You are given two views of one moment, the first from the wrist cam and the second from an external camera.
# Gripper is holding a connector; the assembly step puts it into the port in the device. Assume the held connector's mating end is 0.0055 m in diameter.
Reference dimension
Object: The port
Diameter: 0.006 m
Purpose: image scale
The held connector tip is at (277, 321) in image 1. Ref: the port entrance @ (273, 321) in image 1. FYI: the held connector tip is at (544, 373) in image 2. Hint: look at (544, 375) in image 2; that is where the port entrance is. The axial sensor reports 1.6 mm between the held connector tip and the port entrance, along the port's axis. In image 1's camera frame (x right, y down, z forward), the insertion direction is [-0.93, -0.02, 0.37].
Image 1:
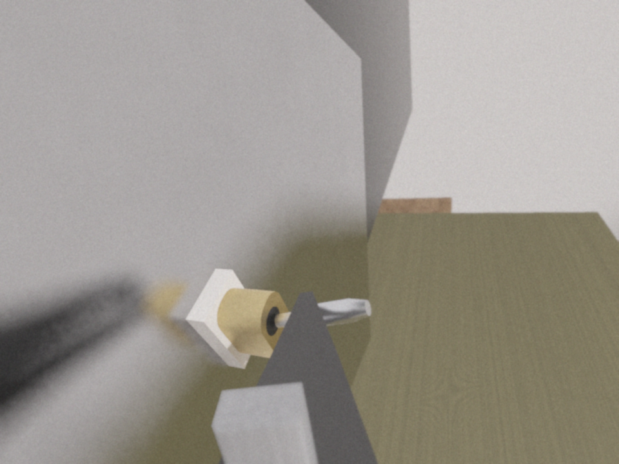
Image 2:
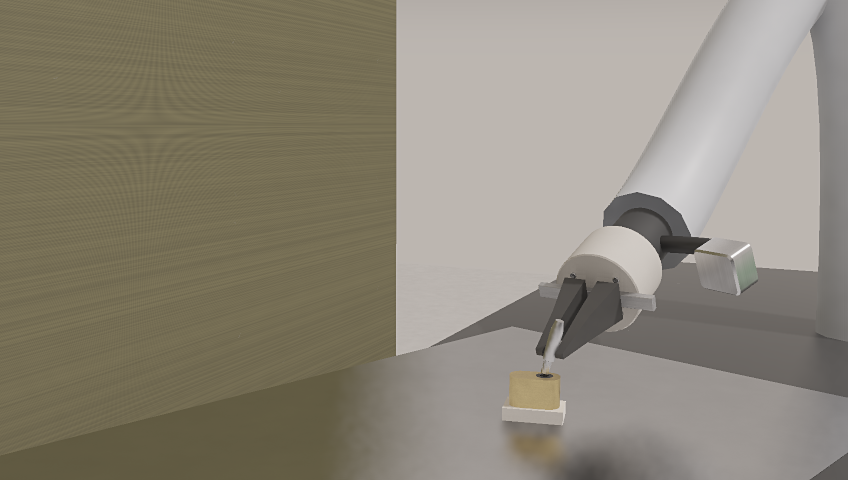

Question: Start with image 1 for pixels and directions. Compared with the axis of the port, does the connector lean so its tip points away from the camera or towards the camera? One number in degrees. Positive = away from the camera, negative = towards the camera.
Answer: 10
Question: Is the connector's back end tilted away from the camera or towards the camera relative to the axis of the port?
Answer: towards
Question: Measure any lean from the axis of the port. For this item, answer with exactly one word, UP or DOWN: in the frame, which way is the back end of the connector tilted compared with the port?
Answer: UP
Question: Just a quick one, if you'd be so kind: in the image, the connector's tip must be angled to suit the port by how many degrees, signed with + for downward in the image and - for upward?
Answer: -12°
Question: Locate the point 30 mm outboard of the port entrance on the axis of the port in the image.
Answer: (343, 330)
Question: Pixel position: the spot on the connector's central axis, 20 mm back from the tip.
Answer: (319, 315)
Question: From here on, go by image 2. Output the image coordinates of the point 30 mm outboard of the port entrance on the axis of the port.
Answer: (545, 332)
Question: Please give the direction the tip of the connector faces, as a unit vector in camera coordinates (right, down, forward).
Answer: [-0.22, 0.94, 0.27]
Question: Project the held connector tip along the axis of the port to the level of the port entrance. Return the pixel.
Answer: (544, 375)
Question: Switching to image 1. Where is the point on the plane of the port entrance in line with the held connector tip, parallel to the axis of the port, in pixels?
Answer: (273, 320)
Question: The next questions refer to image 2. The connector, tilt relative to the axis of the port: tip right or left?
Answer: left
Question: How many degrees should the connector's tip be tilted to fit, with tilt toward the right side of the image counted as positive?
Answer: 14°
